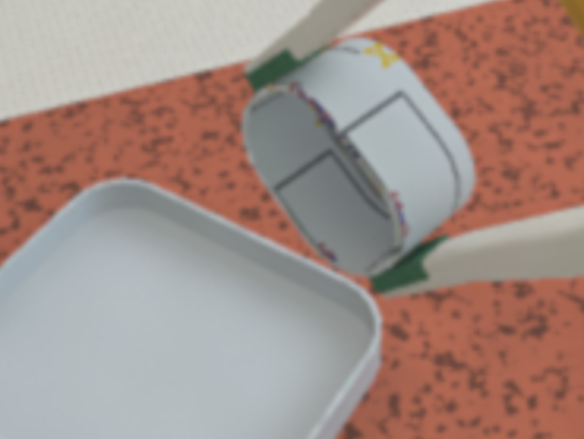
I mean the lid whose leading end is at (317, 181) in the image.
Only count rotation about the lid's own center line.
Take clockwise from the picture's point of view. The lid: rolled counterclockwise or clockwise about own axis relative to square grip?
counterclockwise
